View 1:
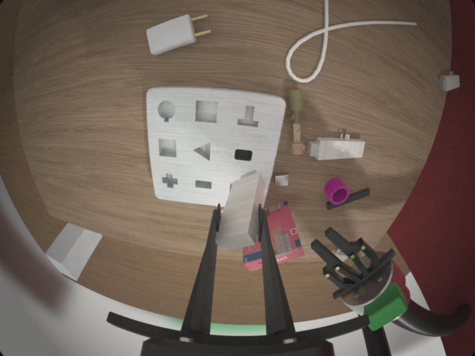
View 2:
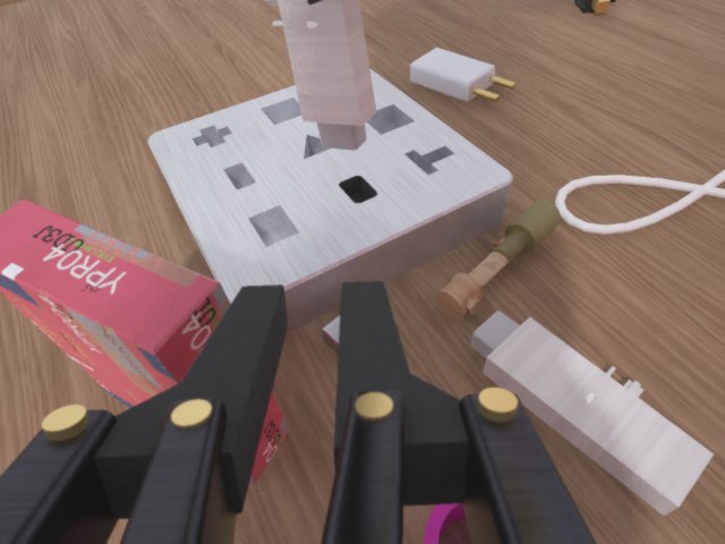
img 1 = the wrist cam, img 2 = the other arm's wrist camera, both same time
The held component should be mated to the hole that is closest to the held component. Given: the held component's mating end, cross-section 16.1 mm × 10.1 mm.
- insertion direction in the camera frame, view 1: [0.01, -0.51, 0.86]
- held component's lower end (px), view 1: (250, 176)
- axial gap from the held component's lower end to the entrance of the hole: 31 mm
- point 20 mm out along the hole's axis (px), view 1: (243, 163)
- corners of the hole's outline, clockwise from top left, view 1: (235, 148), (252, 150), (251, 161), (234, 159)
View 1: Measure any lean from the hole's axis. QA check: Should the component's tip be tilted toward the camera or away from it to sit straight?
The tip should be tilted 2° toward the camera.
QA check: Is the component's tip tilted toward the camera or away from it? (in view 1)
The tip is tilted 2° away from the camera.
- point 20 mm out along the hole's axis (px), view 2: (354, 151)
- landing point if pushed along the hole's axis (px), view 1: (249, 162)
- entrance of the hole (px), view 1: (243, 155)
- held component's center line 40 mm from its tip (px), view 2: (323, 31)
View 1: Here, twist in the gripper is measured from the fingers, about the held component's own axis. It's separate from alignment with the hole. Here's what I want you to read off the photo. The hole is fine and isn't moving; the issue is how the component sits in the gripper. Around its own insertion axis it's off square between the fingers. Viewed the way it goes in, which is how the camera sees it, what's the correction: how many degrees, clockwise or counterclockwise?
27 degrees clockwise
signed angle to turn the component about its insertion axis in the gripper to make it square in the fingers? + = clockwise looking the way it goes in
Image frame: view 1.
+27°
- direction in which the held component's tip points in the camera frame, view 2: [0.14, 0.75, 0.64]
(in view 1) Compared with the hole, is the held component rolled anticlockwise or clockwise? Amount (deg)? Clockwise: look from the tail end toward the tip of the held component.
anticlockwise, 34 degrees
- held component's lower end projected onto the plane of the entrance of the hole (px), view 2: (351, 203)
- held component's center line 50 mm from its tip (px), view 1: (242, 211)
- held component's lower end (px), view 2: (344, 143)
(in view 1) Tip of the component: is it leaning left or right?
Right.
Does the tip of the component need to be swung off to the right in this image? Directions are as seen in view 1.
No.
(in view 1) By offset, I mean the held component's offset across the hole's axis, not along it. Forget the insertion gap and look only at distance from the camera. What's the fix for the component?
Move it toward the camera.
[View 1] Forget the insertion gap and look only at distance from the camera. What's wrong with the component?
Too far from the camera.
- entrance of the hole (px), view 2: (357, 189)
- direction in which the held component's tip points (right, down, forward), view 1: [0.18, -0.48, 0.86]
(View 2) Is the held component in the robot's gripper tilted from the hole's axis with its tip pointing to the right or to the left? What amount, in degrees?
right, 4 degrees
